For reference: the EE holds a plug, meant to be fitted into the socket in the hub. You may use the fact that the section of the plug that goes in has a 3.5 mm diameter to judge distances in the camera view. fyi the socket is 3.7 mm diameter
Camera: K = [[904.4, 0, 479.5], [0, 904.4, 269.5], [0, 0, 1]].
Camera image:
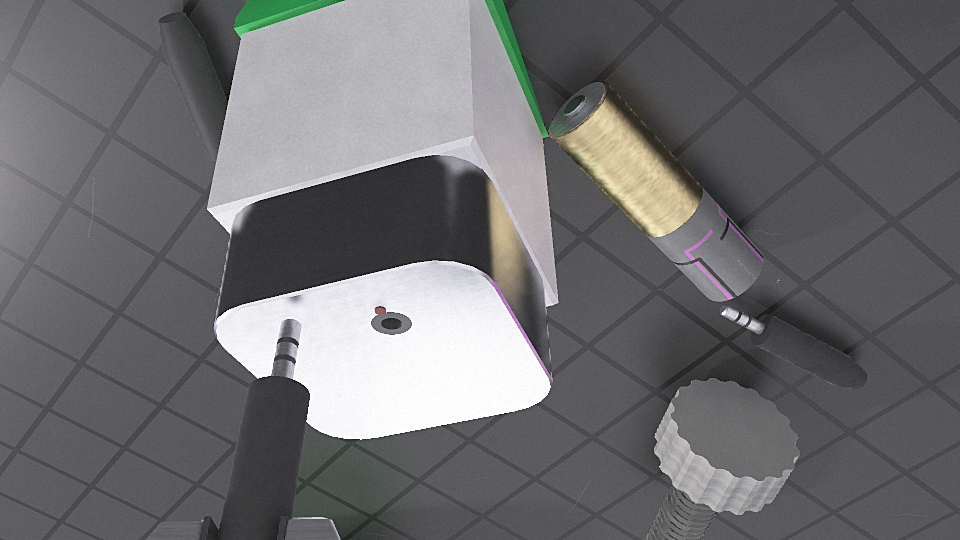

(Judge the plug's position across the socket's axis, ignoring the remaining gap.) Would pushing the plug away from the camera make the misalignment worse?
No
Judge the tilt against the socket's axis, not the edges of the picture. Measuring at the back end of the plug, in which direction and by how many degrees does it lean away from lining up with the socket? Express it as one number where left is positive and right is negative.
+2.5°
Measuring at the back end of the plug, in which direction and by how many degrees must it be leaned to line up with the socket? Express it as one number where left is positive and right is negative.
-2.5°
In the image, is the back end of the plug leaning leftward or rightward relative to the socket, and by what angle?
Leftward, 2.5°
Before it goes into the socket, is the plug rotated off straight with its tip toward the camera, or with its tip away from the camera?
It's rotated with its tip away from the camera.
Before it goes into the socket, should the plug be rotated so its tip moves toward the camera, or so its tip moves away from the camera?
It should be rotated so its tip moves toward the camera.
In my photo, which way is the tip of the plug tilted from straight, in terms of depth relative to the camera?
Away from the camera
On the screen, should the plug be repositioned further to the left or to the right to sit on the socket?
It should be repositioned further to the right.
